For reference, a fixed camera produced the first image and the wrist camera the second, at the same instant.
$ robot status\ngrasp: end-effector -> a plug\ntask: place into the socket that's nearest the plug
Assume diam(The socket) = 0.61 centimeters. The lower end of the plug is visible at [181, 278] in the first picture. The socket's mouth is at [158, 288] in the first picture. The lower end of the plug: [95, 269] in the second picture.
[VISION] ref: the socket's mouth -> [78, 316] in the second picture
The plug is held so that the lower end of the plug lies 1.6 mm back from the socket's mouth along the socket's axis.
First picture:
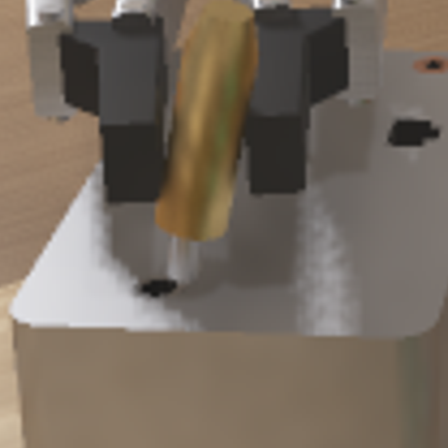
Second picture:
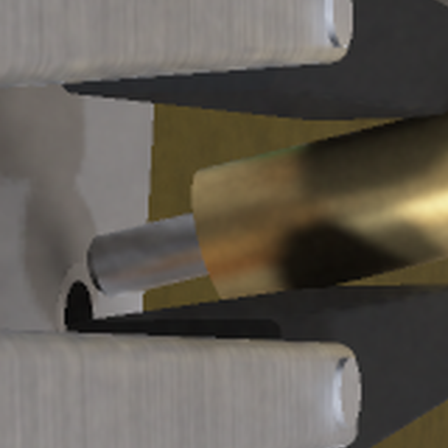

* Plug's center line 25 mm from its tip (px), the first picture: [204, 148]
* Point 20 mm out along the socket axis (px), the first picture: [149, 181]
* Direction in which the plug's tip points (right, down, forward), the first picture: [-0.21, 0.90, 0.39]
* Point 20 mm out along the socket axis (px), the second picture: [306, 312]
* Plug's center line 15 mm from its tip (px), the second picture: [264, 228]
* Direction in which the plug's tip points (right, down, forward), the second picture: [-0.97, 0.23, 0.04]
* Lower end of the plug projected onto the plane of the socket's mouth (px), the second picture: [77, 269]
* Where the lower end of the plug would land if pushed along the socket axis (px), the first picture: [181, 286]
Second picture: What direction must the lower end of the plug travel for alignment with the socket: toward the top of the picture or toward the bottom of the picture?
Down
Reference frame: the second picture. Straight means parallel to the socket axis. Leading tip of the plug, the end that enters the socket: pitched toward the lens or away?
Toward the lens
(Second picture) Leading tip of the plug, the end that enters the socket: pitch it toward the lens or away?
Away
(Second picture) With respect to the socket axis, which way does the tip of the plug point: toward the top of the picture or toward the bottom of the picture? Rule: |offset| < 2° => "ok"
Down
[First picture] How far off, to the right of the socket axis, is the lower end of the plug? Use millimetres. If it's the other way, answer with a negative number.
4
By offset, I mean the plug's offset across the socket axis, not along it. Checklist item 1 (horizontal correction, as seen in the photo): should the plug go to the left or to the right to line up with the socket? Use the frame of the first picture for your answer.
Left
